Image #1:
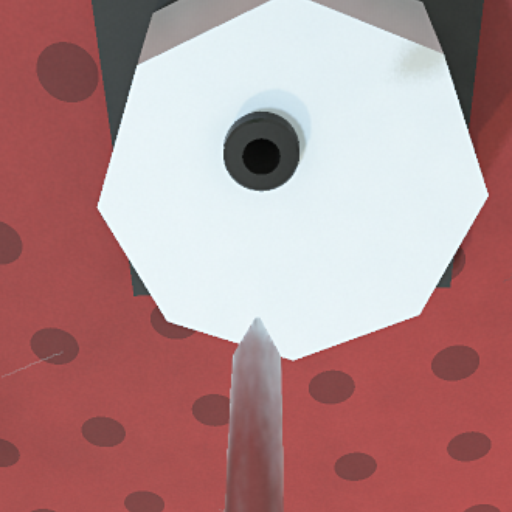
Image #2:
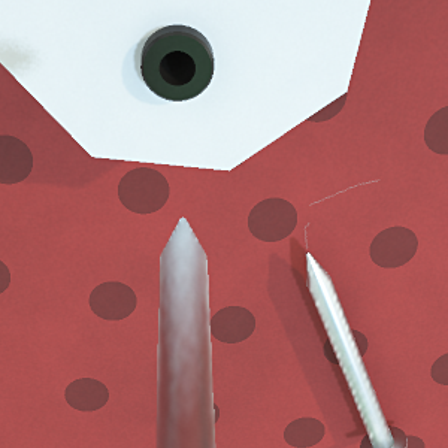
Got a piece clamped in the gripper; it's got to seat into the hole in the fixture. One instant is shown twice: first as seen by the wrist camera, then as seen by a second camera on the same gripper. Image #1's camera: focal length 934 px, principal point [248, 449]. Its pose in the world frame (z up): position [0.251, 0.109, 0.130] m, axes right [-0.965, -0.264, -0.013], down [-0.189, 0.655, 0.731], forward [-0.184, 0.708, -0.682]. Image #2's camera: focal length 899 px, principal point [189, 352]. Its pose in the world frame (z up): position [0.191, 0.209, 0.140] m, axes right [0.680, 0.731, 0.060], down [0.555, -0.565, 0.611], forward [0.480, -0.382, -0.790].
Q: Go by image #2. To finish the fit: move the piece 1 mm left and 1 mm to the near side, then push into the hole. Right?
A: Not yet. That move goes the wrong way. Shift the piece 1 mm left and 1 mm to the far side. Then slide it straight in.
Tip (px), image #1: [257, 319]
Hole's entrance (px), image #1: [261, 156]
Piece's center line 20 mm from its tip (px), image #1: [255, 431]
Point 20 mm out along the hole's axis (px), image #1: [260, 220]
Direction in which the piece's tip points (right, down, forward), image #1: [0.02, -0.66, 0.75]
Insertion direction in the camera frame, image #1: [0.02, -0.66, 0.75]
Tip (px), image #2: [182, 220]
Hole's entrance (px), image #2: [177, 68]
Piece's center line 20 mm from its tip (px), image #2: [184, 330]
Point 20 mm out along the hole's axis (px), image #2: [177, 132]
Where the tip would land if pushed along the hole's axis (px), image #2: [181, 64]
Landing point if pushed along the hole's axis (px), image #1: [260, 162]
